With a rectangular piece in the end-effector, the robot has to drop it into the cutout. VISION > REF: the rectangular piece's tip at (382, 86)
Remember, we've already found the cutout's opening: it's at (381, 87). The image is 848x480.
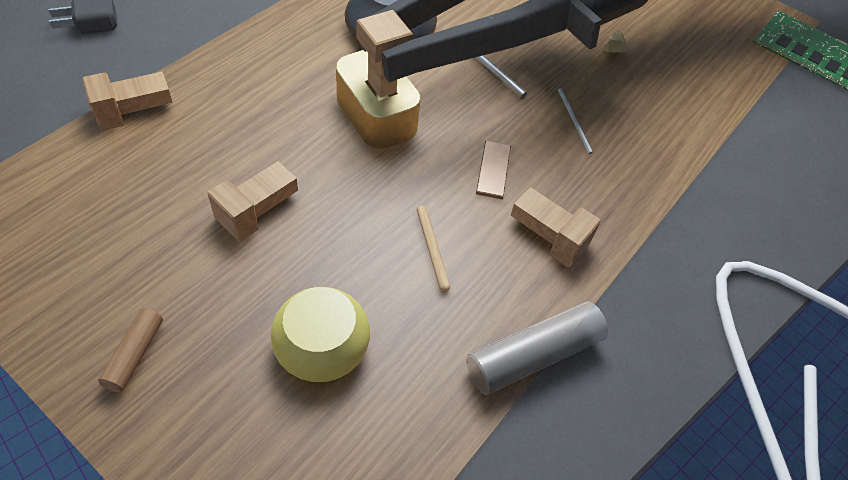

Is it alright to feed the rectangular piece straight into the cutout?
Yes. It's lined up and straight, so slide it straight in.
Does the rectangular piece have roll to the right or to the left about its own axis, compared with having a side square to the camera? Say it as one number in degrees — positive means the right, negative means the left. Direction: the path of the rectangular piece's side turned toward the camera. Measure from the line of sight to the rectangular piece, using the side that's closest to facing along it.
30
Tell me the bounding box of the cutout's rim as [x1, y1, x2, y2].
[364, 74, 398, 100]
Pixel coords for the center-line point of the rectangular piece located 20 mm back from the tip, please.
(383, 62)
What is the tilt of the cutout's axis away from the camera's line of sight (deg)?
47
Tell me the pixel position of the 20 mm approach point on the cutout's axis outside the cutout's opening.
(382, 63)
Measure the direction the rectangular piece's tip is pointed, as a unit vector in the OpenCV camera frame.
[-0.09, 0.57, 0.82]
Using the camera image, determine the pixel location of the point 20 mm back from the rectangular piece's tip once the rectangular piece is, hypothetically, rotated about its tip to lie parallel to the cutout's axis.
(383, 62)
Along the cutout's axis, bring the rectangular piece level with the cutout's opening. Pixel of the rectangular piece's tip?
(382, 87)
